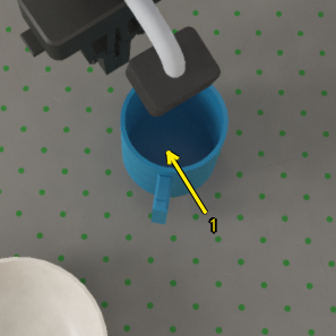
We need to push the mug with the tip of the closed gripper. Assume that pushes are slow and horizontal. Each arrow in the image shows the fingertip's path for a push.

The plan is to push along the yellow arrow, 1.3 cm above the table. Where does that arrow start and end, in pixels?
From (205, 212) to (168, 152)

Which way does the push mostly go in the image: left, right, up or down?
up

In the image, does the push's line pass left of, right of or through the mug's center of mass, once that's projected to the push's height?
Through it

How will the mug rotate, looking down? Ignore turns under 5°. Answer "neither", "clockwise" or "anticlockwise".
neither
